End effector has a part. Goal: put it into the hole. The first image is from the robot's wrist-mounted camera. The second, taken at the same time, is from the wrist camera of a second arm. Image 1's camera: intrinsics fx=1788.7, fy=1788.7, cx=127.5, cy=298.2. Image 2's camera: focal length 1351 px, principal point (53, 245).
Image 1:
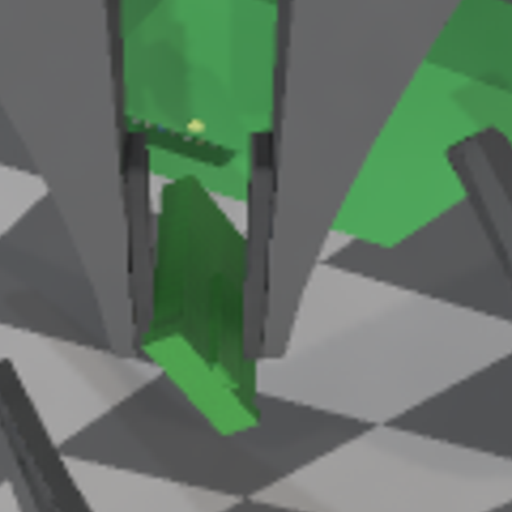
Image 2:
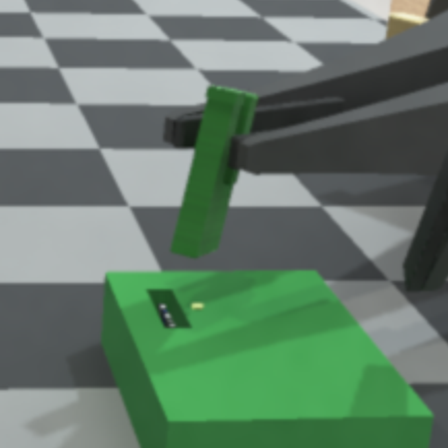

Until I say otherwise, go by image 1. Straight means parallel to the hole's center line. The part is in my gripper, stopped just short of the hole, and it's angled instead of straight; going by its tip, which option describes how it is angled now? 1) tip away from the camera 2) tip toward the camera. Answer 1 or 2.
1
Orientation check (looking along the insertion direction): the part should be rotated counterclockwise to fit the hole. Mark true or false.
True
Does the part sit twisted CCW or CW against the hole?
It sits twisted 28° CW.
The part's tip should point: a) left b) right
a
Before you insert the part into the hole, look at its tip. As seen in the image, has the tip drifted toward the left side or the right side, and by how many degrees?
The right side, 2 degrees
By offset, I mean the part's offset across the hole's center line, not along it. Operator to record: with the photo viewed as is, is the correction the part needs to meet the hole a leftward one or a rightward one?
Leftward
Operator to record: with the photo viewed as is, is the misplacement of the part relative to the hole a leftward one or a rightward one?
Rightward
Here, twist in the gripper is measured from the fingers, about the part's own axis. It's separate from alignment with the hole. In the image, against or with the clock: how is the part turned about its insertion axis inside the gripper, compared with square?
against the clock
